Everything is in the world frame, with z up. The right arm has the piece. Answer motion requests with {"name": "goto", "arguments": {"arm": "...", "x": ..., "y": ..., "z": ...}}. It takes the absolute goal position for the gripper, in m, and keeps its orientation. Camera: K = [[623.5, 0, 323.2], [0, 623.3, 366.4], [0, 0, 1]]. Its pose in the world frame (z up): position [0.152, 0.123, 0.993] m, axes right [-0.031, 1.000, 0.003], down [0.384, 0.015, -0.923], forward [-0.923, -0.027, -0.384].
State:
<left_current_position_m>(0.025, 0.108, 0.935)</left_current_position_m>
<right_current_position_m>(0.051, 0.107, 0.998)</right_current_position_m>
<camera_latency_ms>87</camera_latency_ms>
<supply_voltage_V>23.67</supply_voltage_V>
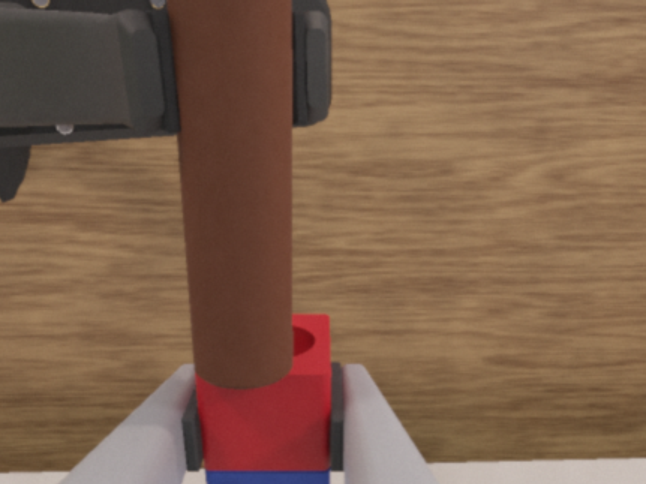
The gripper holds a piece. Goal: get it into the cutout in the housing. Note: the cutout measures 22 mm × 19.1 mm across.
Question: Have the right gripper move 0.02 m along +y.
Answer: {"name": "goto", "arguments": {"arm": "right", "x": 0.051, "y": 0.127, "z": 0.998}}
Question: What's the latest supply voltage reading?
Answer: 23.67 V
